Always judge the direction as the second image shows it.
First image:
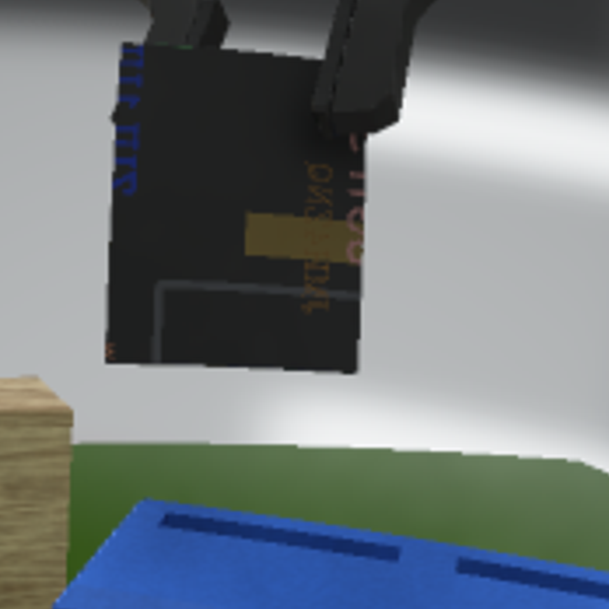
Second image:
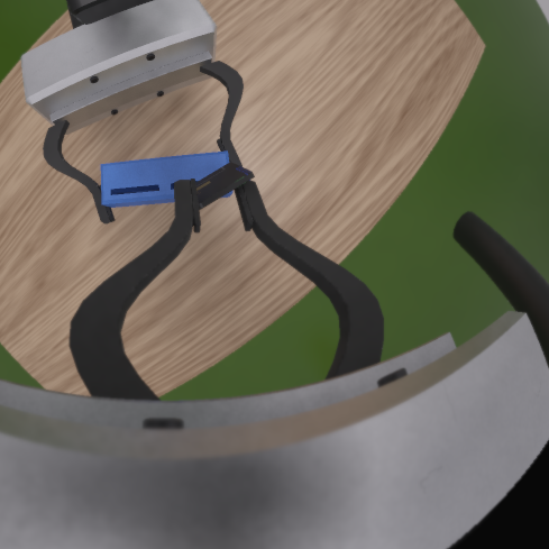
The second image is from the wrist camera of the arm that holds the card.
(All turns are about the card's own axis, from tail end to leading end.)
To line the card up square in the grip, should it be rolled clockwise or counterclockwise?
Clockwise
